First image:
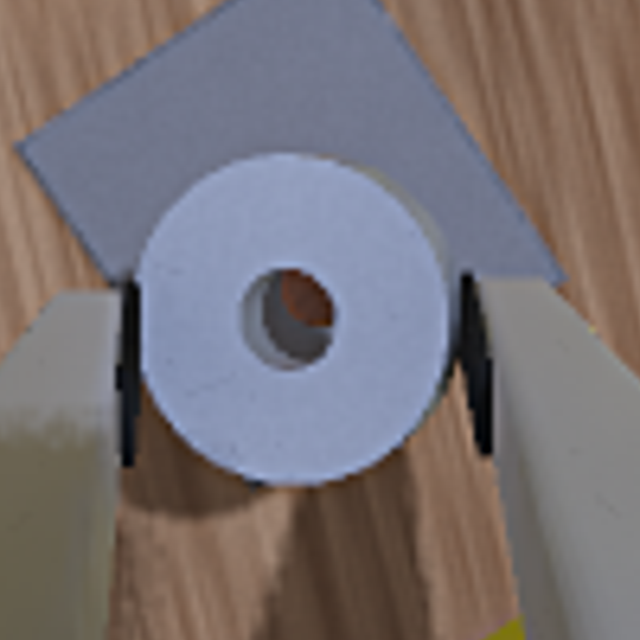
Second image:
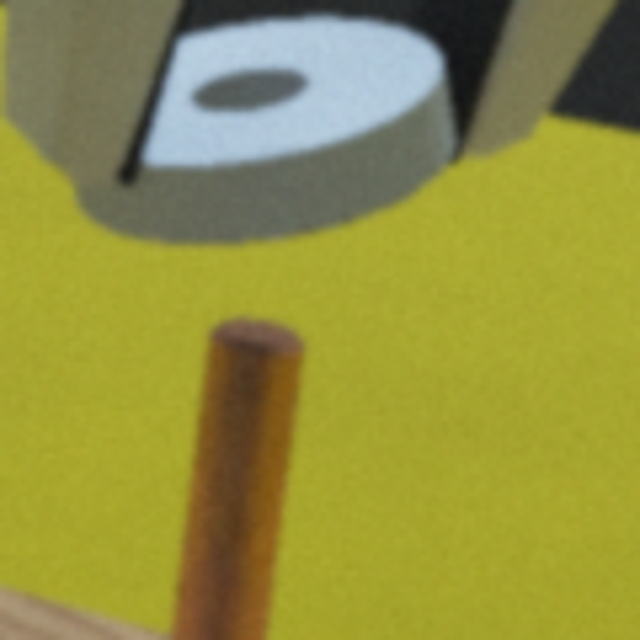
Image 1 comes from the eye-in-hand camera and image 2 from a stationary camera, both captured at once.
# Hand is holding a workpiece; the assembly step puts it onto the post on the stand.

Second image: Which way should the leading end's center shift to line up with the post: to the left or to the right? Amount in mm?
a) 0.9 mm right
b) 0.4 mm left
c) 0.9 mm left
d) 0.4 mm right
a
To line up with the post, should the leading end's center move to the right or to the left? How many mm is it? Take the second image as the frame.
right, 0.9 mm
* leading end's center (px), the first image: [308, 312]
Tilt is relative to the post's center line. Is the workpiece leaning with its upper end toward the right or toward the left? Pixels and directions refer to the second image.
Its upper end is leaning toward the left.
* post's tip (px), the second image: [258, 330]
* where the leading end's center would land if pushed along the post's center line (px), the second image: [243, 331]
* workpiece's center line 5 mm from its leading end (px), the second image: [250, 99]
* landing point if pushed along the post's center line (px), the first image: [306, 289]
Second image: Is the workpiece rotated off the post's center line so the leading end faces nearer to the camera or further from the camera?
further
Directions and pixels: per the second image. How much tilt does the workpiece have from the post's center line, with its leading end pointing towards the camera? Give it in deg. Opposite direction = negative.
-6.9
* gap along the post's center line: 10.8 mm
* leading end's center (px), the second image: [263, 171]
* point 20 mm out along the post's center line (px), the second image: [296, 33]
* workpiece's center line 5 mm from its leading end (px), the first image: [289, 318]
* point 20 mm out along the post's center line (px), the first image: [326, 334]
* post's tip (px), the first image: [320, 290]
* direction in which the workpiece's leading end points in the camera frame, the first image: [0.29, 0.00, 0.96]
